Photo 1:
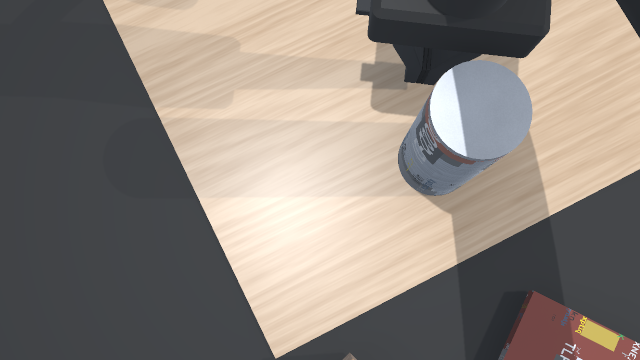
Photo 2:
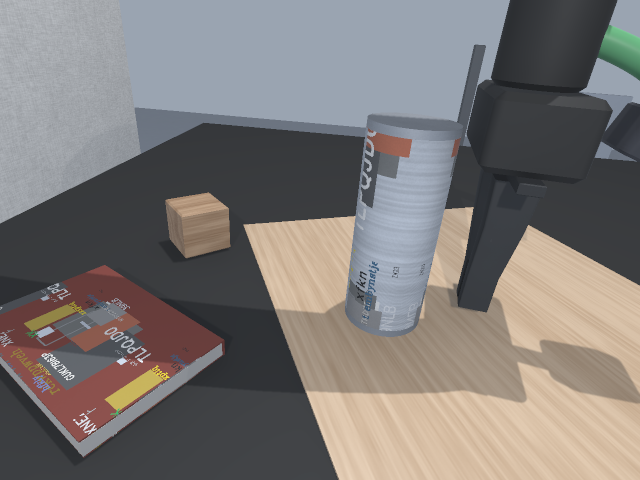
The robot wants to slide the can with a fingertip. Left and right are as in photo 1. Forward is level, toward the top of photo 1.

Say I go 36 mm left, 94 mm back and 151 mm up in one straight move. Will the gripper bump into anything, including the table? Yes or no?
Yes
